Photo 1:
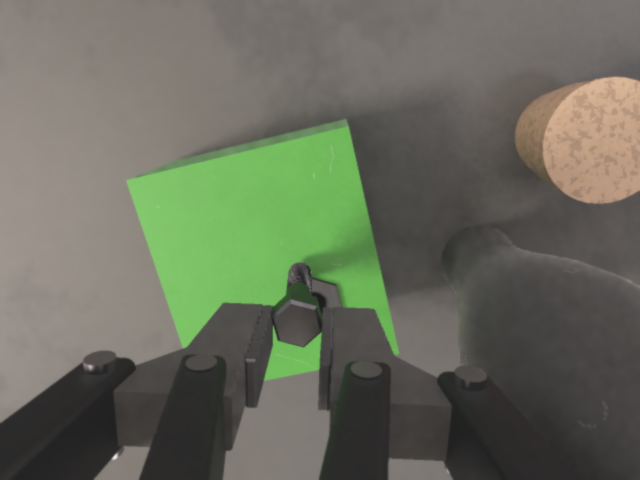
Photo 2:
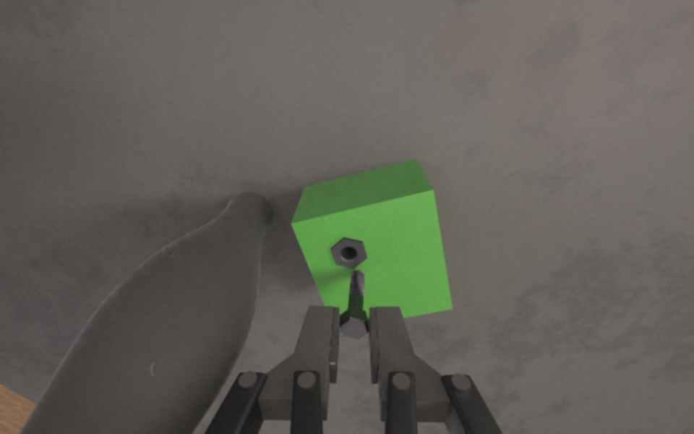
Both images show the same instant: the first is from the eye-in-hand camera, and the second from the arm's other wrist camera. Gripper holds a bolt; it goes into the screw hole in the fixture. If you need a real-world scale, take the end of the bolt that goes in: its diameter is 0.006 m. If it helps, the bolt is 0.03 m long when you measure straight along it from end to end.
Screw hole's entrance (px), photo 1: (314, 305)
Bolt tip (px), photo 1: (300, 272)
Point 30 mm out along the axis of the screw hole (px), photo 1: (307, 363)
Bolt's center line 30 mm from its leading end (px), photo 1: (297, 325)
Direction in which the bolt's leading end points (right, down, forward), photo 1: [-0.02, -0.27, 0.96]
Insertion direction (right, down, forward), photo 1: [0.04, -0.26, 0.96]
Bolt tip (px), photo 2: (357, 275)
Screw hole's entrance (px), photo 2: (348, 254)
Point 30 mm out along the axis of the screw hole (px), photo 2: (347, 305)
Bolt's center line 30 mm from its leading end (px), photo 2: (353, 329)
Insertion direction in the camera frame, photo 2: [0.01, -0.47, 0.88]
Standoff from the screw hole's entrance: 1.7 mm
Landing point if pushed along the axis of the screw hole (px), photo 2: (357, 272)
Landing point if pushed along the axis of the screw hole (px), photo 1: (300, 270)

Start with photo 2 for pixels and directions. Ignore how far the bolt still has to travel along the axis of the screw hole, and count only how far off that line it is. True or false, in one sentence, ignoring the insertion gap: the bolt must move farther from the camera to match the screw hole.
False, it must not move farther from the camera.

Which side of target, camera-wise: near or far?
Far.

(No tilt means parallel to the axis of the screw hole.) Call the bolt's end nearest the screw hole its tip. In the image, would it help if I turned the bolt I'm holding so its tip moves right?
No

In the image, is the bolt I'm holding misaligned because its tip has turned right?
Yes
